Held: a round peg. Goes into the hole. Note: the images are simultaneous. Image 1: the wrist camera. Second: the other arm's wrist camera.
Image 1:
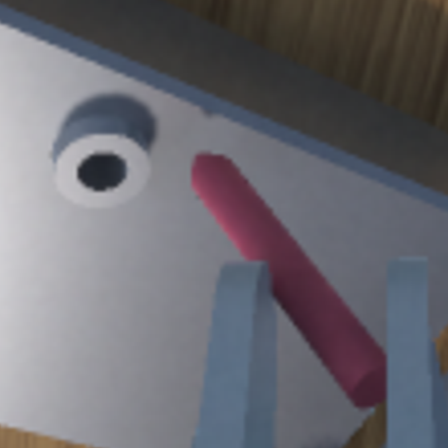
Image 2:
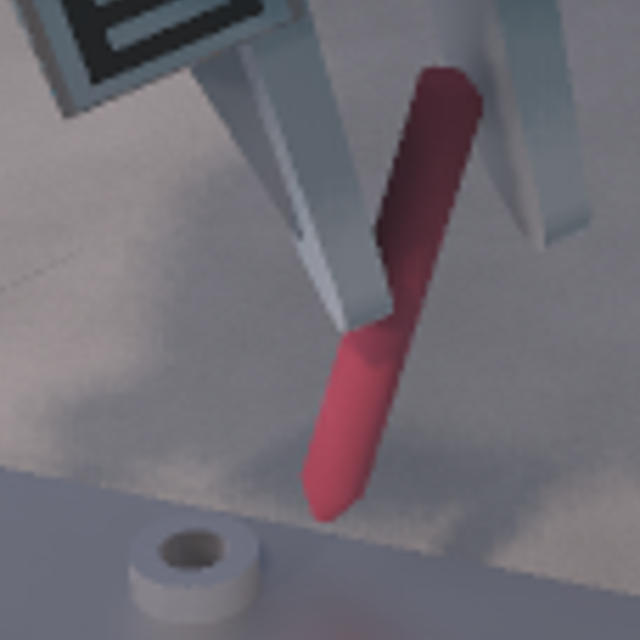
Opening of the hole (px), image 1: (102, 171)
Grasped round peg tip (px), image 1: (200, 159)
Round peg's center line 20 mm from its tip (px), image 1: (282, 265)
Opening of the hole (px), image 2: (193, 549)
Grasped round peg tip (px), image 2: (323, 516)
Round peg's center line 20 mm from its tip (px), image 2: (387, 302)
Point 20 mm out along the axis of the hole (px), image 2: (176, 335)
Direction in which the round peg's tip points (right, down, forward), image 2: [-0.21, 0.83, 0.52]
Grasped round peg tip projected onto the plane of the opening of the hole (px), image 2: (323, 525)
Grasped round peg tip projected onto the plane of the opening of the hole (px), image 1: (199, 154)

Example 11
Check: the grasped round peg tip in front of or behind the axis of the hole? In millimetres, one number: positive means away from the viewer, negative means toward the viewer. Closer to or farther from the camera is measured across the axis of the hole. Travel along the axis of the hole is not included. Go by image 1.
0

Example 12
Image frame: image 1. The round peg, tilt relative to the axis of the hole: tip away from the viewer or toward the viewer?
Toward

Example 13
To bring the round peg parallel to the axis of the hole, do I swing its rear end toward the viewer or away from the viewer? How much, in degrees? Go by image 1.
2° toward

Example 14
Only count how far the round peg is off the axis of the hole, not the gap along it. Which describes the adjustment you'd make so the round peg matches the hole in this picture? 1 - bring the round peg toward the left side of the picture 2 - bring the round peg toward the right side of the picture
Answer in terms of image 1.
1

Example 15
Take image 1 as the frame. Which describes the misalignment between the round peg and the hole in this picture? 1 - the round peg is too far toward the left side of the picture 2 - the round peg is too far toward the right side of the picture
2

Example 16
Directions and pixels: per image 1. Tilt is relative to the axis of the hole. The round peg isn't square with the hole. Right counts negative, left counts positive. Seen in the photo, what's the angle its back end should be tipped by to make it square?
17°

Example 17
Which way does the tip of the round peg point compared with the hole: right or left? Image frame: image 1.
Left
